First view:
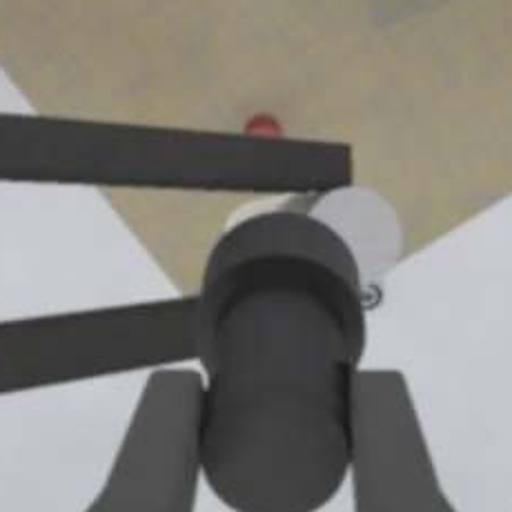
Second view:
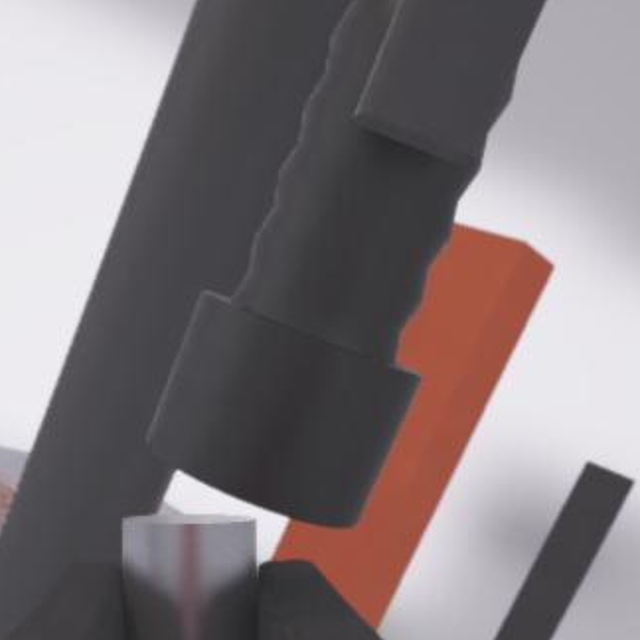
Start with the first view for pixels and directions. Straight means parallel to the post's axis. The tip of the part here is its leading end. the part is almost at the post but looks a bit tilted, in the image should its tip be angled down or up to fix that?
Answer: its tip should be angled down.
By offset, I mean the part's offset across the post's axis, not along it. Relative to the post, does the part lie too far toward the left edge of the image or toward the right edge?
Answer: It lies too far toward the left edge.
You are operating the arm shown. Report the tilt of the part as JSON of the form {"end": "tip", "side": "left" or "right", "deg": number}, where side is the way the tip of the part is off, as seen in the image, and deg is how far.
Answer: {"end": "tip", "side": "right", "deg": 10}
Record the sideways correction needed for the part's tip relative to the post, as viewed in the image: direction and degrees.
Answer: Left, 10°
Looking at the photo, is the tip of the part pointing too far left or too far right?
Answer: It's pointing too far right.
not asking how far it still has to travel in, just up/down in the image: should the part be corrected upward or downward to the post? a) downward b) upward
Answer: b
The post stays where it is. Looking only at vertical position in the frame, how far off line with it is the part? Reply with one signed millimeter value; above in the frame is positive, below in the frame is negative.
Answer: -9 mm
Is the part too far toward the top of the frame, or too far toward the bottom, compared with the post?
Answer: Too far toward the bottom
